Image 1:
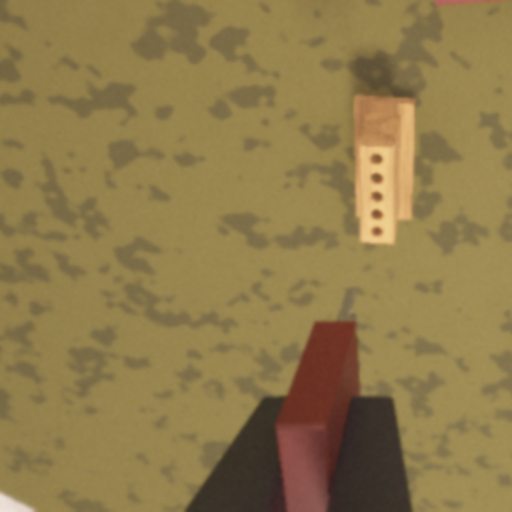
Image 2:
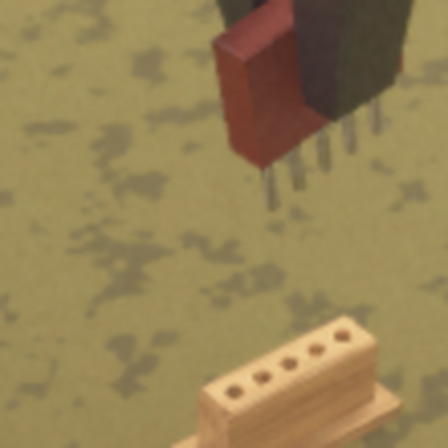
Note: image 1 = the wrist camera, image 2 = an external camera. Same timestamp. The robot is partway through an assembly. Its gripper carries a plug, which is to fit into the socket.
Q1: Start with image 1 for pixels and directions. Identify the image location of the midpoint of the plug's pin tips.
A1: [354, 341]
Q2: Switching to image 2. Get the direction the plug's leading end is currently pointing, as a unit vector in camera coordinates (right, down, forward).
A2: [0.10, 0.75, 0.65]
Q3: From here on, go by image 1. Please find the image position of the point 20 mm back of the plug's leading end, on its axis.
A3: [311, 493]
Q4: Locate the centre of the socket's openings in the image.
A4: [376, 196]
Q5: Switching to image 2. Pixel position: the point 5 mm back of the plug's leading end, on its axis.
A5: [321, 129]
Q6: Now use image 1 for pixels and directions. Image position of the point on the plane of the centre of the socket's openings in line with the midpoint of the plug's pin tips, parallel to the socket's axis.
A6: [379, 219]
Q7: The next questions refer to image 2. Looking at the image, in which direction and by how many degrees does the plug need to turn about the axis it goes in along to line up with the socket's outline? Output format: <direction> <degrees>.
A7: clockwise 4
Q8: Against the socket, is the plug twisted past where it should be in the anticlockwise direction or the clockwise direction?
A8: anticlockwise
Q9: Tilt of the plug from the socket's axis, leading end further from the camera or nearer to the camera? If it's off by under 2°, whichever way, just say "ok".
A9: further
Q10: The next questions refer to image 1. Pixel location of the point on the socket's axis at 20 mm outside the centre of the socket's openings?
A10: [352, 303]
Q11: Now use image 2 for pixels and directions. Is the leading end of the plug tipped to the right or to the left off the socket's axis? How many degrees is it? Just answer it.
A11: right, 7°
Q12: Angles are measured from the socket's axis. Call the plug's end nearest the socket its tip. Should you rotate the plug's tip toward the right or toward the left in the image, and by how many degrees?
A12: Toward the left, 7°
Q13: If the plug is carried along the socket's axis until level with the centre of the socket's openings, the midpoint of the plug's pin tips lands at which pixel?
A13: [320, 343]
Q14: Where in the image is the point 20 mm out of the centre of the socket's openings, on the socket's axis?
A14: [293, 201]
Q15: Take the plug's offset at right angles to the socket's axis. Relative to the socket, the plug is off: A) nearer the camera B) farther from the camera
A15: B
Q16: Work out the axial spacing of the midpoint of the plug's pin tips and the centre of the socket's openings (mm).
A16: 22 mm
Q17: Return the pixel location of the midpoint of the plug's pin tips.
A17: [326, 168]
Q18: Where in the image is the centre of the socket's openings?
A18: [289, 362]
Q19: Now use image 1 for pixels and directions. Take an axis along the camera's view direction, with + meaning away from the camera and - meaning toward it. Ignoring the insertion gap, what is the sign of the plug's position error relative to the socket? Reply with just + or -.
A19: +
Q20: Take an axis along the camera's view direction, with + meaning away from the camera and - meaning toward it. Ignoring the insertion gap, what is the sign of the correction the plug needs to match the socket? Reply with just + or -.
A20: -
